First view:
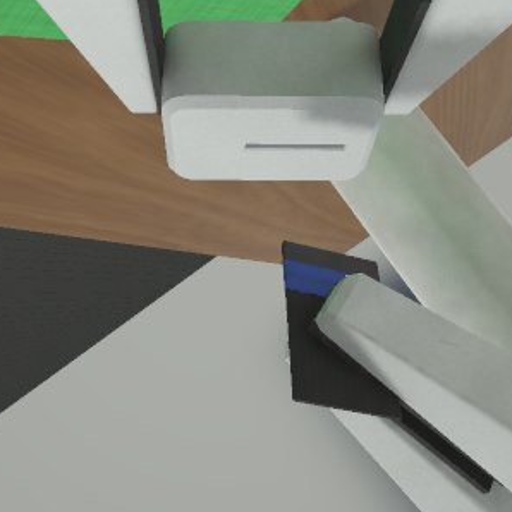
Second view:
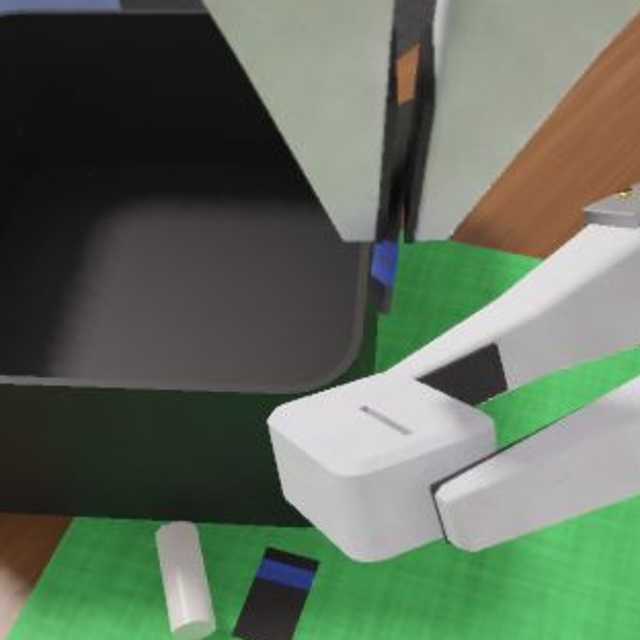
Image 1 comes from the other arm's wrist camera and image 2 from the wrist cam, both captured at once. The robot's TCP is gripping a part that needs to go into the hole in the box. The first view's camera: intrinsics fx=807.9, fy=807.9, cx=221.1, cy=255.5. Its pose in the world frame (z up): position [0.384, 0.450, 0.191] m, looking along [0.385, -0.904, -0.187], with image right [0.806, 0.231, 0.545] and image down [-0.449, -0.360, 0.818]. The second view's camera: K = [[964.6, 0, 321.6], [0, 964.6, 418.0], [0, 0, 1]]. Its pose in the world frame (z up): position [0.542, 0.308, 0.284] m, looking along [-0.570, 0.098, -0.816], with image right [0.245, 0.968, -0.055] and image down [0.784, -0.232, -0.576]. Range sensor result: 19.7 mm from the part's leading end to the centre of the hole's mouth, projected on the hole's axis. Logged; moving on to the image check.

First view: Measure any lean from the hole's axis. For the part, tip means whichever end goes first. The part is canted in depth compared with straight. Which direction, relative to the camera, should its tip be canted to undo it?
Toward the camera
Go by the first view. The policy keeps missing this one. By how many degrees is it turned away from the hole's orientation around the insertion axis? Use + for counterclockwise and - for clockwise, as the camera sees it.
-19°
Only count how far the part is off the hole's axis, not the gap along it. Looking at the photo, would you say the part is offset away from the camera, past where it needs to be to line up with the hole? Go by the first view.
Yes
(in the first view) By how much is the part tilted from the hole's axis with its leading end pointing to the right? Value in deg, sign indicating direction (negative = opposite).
-3
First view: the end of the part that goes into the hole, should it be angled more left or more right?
right
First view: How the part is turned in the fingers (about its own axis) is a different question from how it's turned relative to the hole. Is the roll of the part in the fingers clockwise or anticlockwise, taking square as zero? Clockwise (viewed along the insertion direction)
anticlockwise
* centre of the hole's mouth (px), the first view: x=295, y=147
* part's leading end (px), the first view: x=329, y=253
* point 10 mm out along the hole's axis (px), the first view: x=296, y=199
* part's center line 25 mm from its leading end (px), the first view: x=345, y=383
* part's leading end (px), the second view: x=377, y=306
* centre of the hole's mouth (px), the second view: x=385, y=418
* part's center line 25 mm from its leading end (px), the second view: x=402, y=133
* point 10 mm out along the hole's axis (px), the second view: x=374, y=360
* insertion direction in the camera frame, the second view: [0.18, 0.92, 0.35]
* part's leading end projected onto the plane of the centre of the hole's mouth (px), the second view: x=398, y=427
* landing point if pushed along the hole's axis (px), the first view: x=325, y=148
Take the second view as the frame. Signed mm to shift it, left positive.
2 mm
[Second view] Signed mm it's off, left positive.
-2 mm
